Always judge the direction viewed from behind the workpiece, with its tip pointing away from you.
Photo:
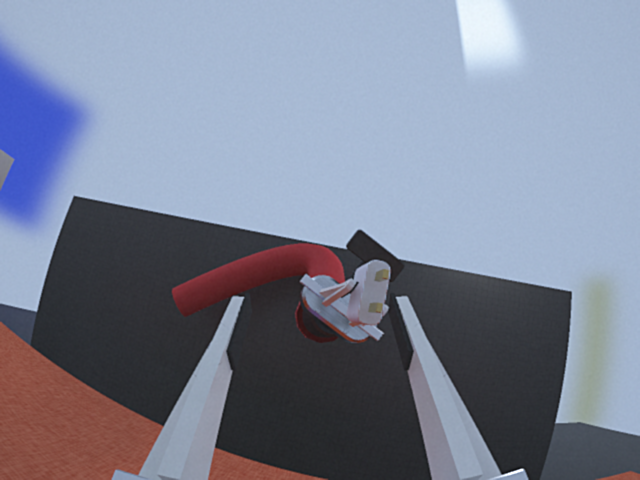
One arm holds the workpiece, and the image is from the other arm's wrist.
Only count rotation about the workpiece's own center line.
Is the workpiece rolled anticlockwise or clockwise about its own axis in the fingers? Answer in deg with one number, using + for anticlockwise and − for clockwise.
-24.6
